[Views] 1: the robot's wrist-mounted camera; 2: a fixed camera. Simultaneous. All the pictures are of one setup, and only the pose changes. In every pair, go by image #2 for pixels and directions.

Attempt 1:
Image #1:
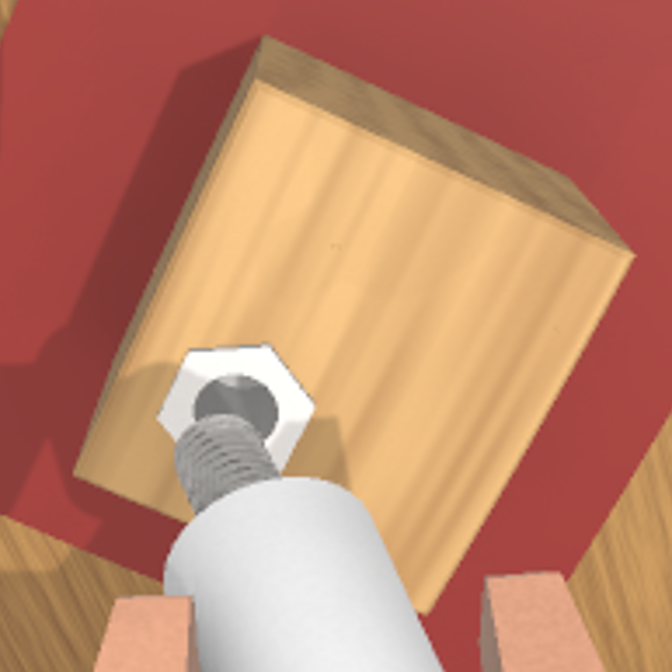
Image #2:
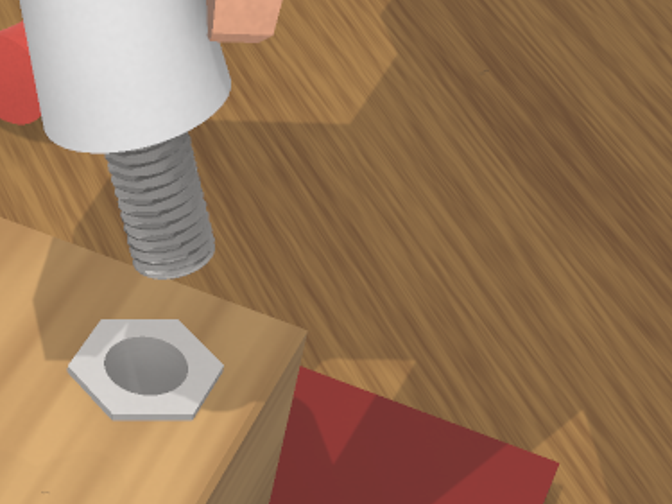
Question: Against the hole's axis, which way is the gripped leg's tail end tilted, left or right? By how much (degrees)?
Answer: 19 degrees left
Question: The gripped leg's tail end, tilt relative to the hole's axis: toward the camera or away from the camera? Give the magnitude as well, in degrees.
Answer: 7 degrees away
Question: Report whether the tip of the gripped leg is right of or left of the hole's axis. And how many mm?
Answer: 1.7 mm right
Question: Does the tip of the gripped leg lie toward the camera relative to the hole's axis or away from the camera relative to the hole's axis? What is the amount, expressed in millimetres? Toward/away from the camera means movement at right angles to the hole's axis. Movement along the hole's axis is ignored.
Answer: 6.7 mm toward
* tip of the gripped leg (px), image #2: (175, 257)
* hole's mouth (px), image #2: (146, 365)
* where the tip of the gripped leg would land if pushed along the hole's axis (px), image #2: (154, 403)
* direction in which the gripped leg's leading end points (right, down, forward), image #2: [0.24, 0.75, 0.62]
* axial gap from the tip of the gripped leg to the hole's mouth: 24.3 mm

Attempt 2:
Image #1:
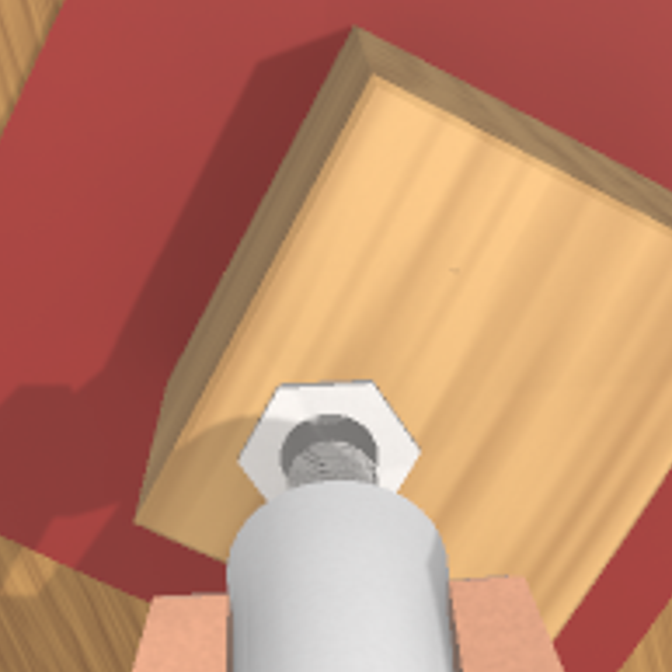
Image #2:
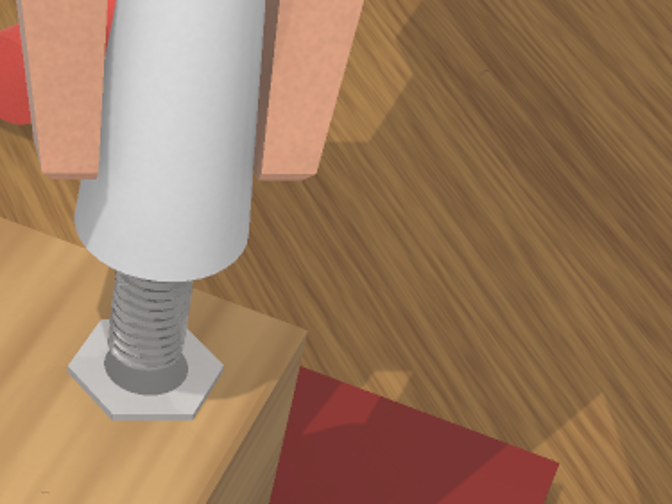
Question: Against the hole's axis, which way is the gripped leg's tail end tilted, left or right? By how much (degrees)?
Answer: 0 degrees
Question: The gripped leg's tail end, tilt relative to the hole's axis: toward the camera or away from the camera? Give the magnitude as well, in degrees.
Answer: 0 degrees
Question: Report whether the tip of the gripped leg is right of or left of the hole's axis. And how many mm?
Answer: 0.5 mm left
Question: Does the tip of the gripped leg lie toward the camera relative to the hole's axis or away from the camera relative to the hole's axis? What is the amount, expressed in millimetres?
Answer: 1.4 mm away
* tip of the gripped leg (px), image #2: (145, 346)
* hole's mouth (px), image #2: (146, 365)
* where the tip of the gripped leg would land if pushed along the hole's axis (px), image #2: (143, 357)
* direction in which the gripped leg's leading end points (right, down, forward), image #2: [-0.07, 0.67, 0.74]
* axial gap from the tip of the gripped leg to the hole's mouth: 2.0 mm

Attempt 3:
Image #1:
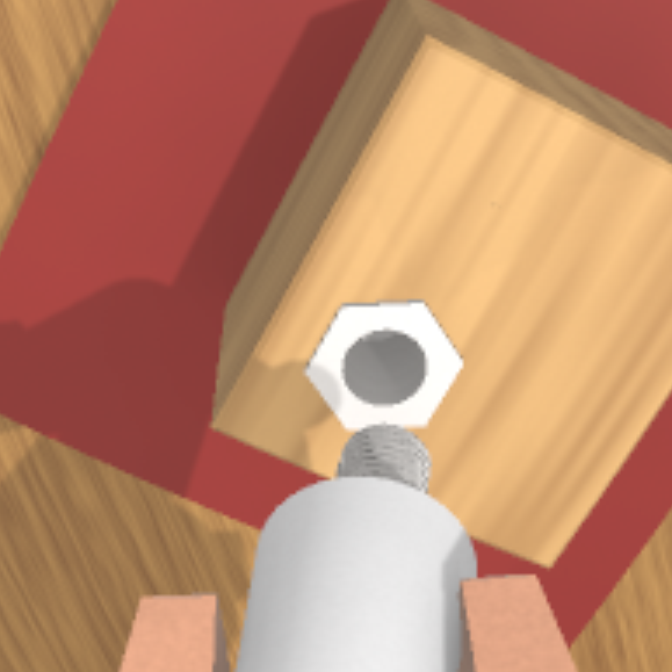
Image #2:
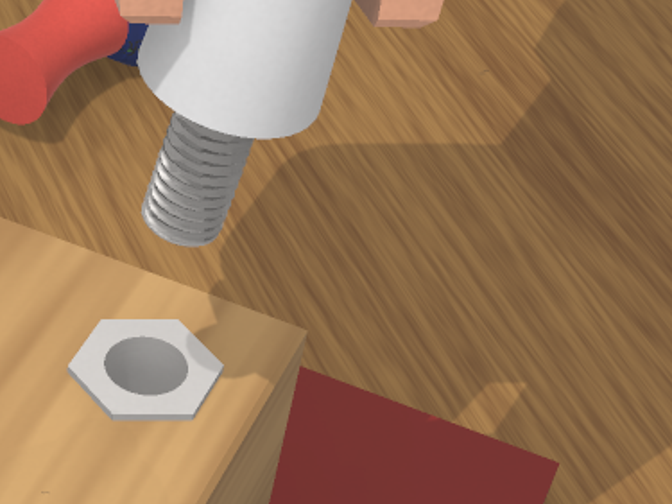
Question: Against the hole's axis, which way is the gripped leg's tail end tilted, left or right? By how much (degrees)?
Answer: 9 degrees right
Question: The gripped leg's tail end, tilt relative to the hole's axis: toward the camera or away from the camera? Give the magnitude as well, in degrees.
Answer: 2 degrees away
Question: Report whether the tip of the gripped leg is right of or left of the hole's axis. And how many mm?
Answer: 1.7 mm right
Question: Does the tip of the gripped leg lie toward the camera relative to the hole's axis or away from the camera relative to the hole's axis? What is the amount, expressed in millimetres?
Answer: 0.6 mm toward
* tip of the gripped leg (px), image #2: (180, 221)
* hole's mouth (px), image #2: (146, 365)
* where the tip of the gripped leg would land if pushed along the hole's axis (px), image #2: (159, 370)
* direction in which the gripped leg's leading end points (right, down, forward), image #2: [-0.23, 0.66, 0.71]
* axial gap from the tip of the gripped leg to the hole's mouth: 24.6 mm

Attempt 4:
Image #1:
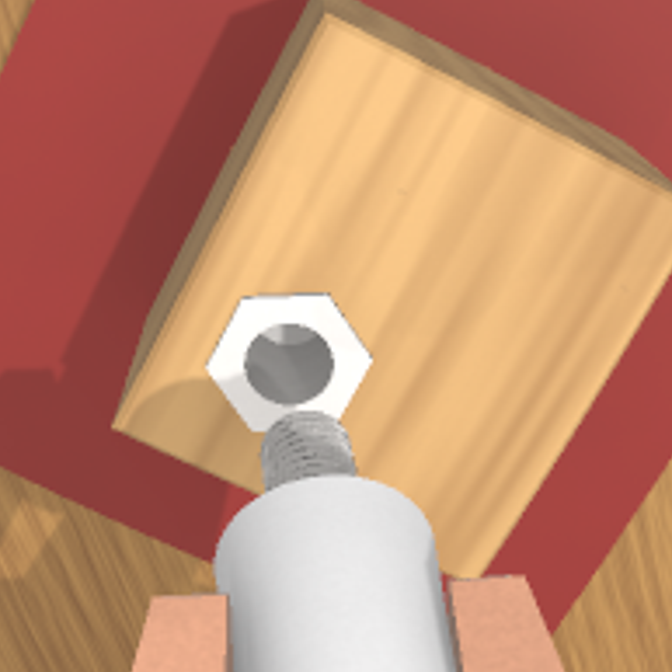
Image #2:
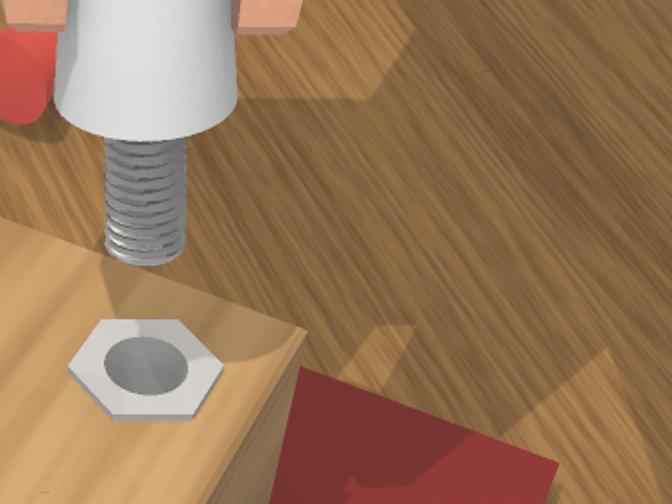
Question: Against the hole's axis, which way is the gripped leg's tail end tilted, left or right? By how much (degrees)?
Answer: 6 degrees left
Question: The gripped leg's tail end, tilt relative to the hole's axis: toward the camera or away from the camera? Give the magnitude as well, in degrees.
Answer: 7 degrees away
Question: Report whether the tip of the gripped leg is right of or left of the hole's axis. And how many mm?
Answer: 2.0 mm left
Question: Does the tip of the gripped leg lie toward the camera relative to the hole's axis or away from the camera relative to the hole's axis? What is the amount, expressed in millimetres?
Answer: 1.7 mm away
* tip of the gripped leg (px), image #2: (145, 246)
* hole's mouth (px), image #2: (146, 365)
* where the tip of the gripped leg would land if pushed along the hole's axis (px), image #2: (131, 354)
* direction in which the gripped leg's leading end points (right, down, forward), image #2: [0.02, 0.76, 0.65]
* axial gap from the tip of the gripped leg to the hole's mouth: 18.3 mm
